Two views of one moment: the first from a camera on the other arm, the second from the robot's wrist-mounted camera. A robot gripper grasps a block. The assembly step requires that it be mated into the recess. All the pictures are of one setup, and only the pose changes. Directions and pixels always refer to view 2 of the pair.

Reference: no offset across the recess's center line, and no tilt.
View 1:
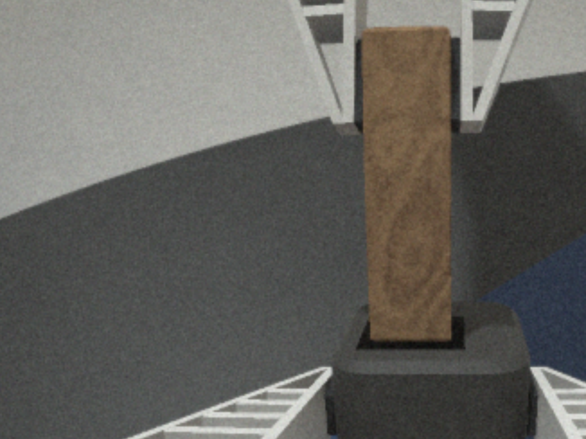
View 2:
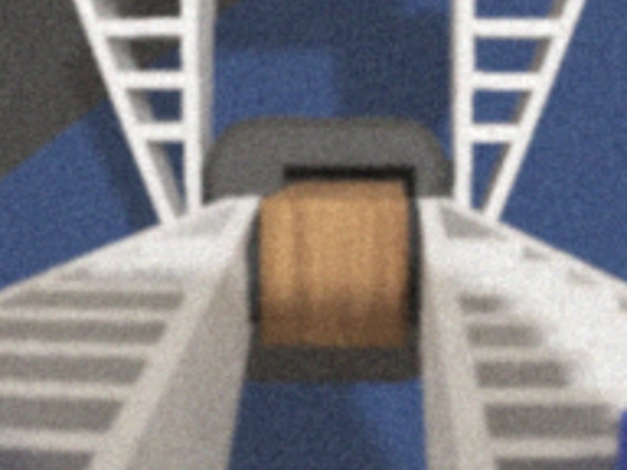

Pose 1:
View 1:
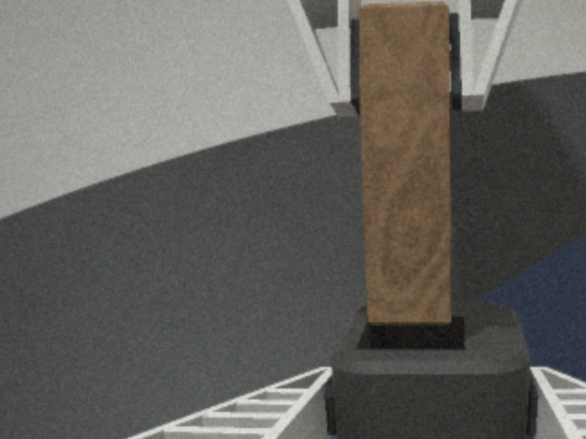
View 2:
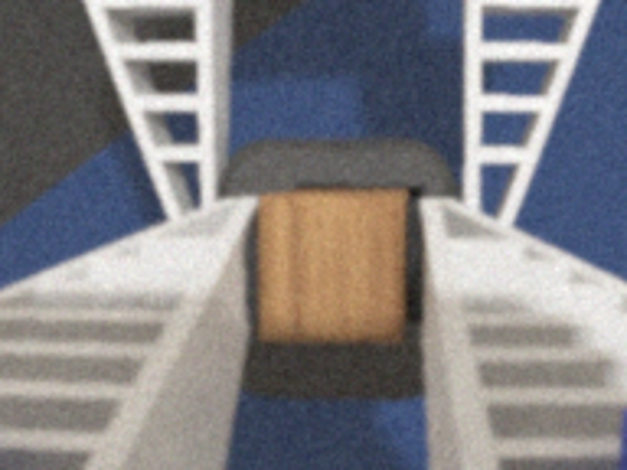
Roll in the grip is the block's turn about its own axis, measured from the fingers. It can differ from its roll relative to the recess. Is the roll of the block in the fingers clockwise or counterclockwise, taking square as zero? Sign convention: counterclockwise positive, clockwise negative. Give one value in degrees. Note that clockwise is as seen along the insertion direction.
0

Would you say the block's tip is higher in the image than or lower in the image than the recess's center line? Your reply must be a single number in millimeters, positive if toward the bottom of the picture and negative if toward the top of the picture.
-2.0

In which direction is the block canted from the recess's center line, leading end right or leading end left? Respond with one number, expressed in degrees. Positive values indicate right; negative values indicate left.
0

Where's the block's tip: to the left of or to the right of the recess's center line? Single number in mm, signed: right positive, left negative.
0.0
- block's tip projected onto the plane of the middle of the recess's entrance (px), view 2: [359, 237]
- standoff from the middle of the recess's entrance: 4.2 mm

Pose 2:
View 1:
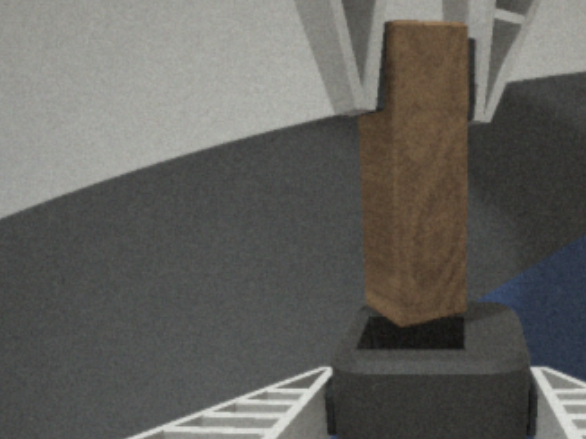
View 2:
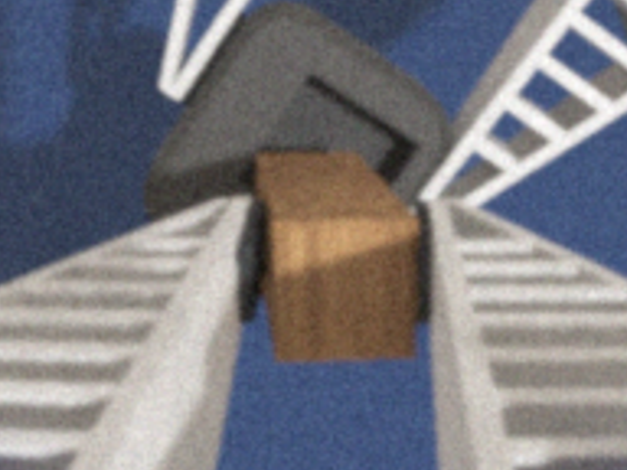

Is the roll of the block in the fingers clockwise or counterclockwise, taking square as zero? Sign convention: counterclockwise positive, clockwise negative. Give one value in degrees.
0

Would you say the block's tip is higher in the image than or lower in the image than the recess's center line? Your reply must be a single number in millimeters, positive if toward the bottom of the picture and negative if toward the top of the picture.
5.1

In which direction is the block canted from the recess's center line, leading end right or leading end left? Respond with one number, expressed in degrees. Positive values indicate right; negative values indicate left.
-2

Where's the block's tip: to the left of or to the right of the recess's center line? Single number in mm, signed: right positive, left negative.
-3.6
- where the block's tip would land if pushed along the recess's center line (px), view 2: [305, 197]
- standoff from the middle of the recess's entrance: 2.4 mm

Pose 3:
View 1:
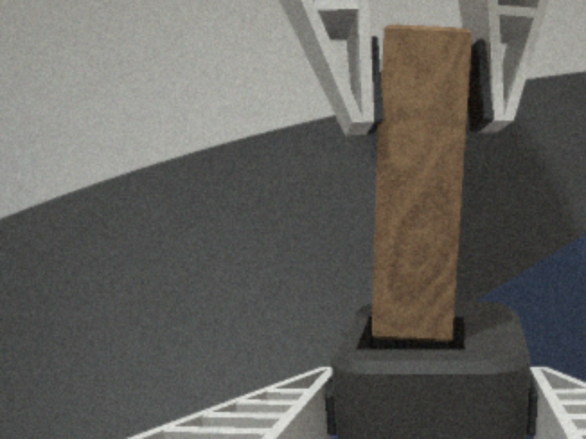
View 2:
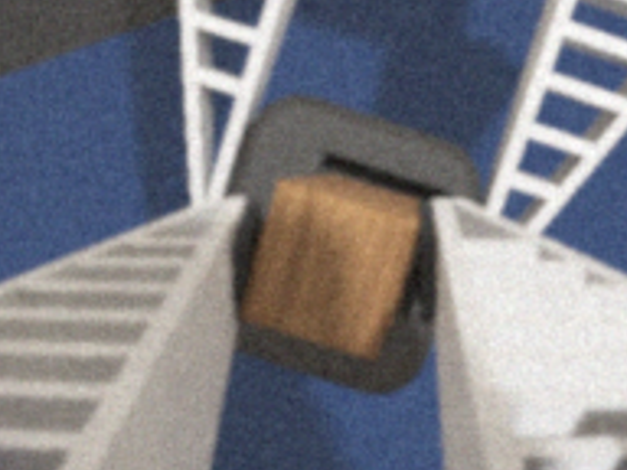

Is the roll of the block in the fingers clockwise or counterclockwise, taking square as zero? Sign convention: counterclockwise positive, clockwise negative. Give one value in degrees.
-16

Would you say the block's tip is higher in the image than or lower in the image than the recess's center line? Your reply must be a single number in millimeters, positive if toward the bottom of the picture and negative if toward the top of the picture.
0.2

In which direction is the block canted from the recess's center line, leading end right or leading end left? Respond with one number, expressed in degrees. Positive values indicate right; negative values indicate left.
3

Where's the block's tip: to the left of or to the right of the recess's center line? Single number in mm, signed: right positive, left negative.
0.0
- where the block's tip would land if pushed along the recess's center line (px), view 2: [367, 236]
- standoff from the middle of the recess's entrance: 0.6 mm

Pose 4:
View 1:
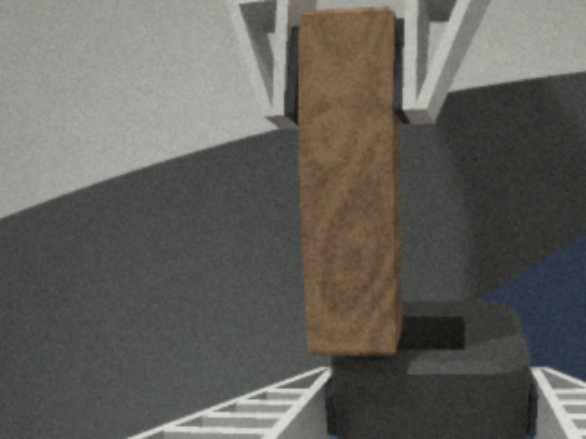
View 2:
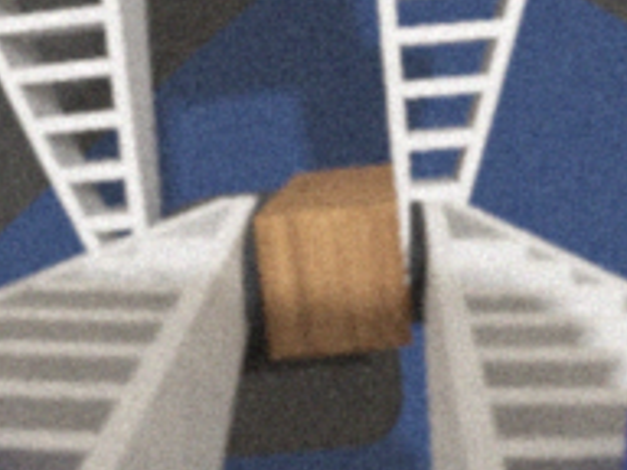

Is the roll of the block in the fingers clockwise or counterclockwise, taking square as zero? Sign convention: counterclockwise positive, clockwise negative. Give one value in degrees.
6

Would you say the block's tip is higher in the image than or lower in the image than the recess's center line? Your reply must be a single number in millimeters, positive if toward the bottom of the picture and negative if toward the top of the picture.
-13.2

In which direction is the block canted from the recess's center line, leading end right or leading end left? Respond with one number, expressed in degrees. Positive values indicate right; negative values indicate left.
0

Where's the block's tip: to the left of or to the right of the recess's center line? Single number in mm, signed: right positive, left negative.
7.8
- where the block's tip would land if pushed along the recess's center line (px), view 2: [350, 217]
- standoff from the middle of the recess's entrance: 2.1 mm

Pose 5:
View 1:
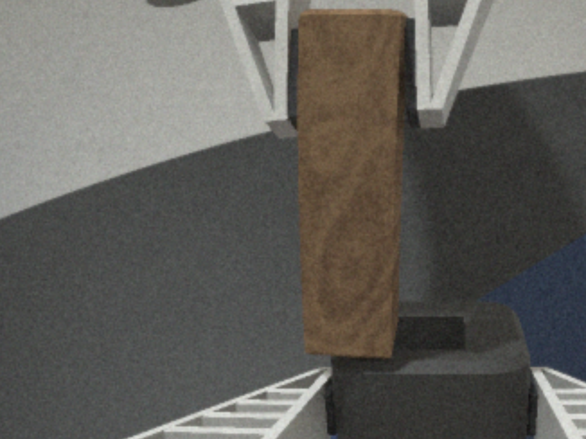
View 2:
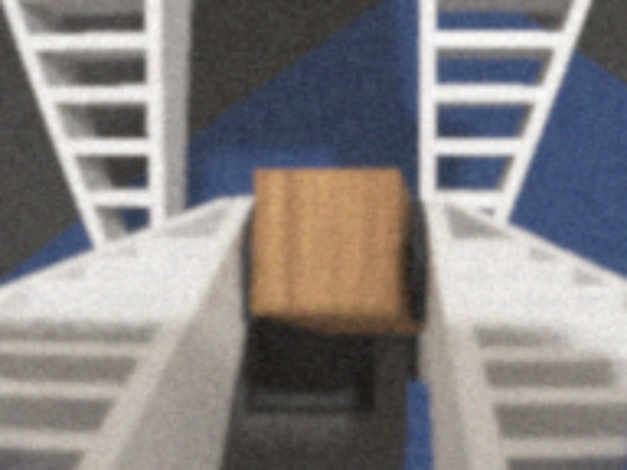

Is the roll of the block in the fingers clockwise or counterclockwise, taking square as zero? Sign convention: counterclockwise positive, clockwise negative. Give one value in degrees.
-1

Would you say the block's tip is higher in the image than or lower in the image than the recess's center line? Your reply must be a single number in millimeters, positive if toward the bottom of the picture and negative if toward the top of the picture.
-10.2

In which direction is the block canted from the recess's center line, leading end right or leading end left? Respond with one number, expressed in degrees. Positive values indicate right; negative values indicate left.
3

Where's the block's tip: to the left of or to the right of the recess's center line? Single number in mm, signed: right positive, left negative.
10.0
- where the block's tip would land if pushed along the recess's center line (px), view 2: [377, 282]
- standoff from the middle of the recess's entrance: 2.2 mm
